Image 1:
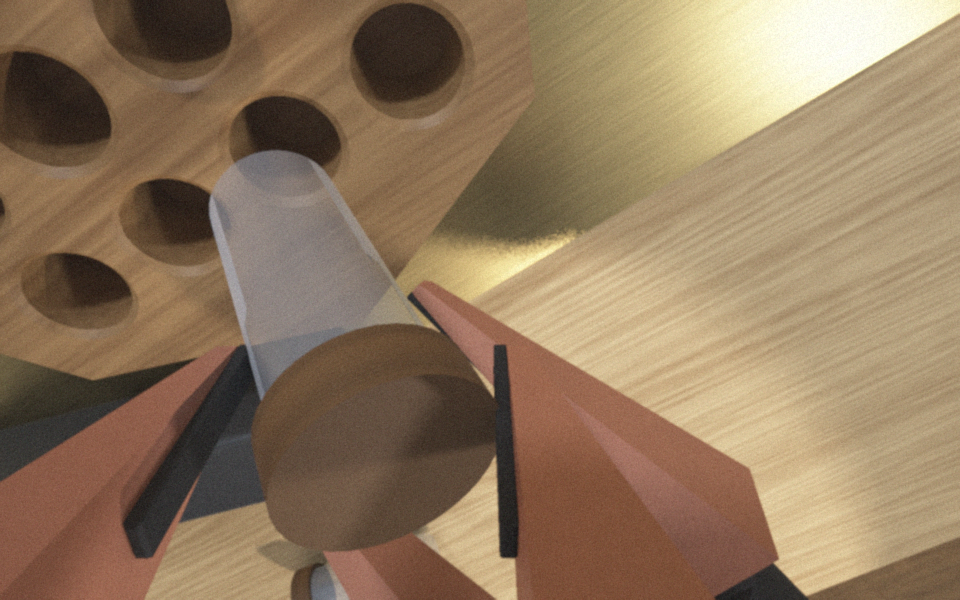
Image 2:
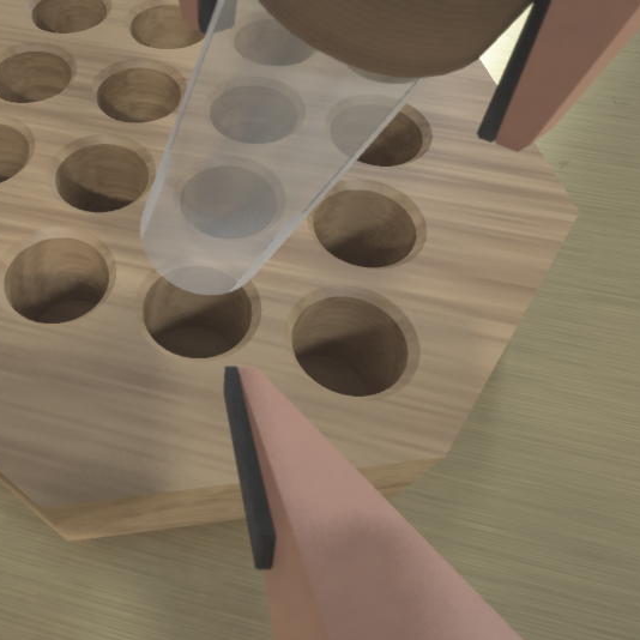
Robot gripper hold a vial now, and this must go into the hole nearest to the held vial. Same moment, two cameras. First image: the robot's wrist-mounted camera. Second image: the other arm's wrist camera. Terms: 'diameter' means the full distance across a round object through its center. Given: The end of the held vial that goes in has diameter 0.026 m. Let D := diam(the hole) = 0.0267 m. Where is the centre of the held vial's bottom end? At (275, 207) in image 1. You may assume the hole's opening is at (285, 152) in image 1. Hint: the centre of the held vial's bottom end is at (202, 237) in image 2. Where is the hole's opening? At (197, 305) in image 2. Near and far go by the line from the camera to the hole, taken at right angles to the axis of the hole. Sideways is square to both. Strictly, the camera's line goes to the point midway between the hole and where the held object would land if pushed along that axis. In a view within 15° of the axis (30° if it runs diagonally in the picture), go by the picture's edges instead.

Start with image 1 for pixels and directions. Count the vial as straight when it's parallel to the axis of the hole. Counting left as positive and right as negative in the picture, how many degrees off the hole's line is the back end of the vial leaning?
-16°
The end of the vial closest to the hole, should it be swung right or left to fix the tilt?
It should be swung right.
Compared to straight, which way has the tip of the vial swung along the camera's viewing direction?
Away from the camera
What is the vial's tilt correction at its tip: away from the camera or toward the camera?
The tip needs 7° toward the camera.
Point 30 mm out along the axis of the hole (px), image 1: (273, 218)
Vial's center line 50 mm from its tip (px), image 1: (341, 353)
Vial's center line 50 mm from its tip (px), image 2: (310, 52)
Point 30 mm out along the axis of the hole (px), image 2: (203, 223)
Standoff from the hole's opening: 26 mm
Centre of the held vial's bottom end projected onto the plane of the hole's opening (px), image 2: (197, 305)
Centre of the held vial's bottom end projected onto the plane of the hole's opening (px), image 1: (285, 152)
